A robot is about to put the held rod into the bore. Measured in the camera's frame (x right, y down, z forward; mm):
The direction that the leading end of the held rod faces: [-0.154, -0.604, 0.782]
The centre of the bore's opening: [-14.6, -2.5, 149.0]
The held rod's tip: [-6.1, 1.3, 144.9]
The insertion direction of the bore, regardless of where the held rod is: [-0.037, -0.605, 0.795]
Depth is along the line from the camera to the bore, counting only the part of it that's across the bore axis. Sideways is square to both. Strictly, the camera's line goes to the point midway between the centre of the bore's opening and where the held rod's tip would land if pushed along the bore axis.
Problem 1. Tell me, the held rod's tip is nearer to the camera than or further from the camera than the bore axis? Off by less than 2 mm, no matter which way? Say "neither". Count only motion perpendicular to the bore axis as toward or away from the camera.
neither
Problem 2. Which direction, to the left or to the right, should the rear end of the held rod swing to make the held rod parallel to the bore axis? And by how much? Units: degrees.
6.8° left
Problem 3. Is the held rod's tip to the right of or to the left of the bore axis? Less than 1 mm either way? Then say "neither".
Right
